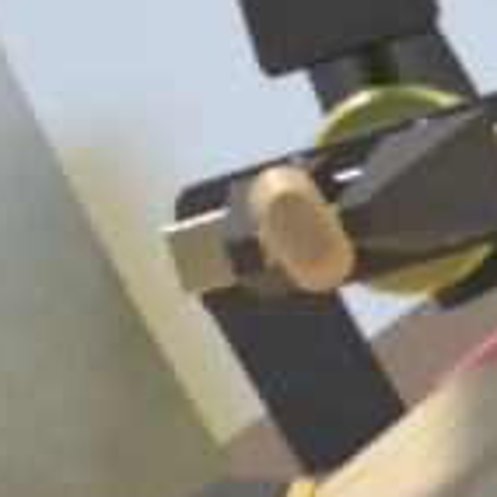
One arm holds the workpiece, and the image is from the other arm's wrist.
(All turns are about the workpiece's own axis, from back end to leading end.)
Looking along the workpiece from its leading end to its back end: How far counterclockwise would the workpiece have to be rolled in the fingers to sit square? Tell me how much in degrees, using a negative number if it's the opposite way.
-16
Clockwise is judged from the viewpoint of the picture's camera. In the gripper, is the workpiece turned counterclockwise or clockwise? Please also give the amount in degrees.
16° counterclockwise
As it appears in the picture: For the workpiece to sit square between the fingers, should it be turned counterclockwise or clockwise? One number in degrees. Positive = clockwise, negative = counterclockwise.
16
